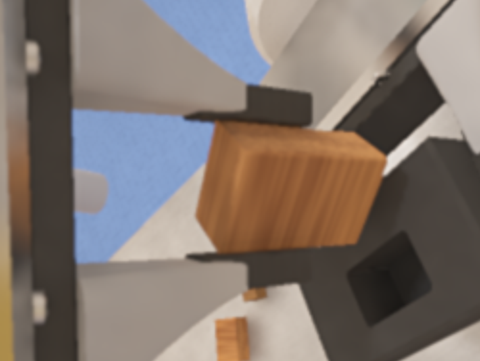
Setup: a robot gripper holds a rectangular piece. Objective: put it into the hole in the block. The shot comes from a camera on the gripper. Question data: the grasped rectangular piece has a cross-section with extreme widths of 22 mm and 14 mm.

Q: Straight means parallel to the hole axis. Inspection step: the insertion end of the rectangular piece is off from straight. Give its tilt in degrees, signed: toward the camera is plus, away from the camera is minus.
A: 5°
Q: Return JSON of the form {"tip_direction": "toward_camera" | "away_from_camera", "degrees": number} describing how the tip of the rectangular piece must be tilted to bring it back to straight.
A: {"tip_direction": "away_from_camera", "degrees": 5}
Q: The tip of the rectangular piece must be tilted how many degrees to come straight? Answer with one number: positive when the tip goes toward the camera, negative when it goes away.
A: -5°
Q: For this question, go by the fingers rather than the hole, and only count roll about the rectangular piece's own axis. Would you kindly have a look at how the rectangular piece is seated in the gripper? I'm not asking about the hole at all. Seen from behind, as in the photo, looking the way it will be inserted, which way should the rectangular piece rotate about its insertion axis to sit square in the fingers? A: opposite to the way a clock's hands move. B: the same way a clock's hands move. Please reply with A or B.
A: A
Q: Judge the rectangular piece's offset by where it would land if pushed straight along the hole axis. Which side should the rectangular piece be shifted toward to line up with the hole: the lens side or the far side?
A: the lens side
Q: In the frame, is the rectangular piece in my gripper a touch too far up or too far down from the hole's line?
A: up
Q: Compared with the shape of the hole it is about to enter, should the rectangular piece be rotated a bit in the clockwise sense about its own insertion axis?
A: Yes
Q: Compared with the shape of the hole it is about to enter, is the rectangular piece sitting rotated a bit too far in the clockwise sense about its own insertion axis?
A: No
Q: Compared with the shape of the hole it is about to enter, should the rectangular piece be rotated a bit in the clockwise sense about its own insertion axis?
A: Yes
